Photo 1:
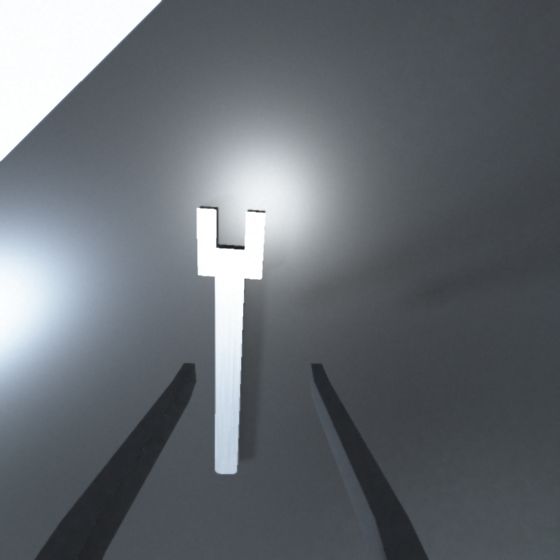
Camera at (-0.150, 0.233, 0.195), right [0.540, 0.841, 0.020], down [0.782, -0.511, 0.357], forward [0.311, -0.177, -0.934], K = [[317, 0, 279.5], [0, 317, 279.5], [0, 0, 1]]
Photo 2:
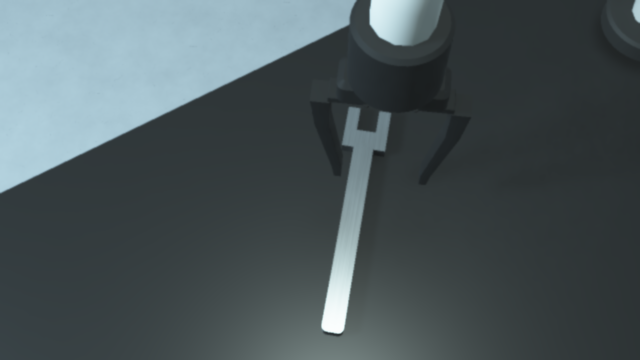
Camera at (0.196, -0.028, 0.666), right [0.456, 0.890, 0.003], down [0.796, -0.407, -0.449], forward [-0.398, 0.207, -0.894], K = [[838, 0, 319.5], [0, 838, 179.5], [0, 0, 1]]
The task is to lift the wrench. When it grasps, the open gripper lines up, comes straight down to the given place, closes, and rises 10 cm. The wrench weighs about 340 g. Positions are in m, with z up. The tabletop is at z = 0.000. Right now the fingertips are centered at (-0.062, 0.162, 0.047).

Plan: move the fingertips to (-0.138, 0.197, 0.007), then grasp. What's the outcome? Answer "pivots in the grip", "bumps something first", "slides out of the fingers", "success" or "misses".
pivots in the grip

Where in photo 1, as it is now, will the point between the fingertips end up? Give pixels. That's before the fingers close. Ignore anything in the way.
(232, 212)
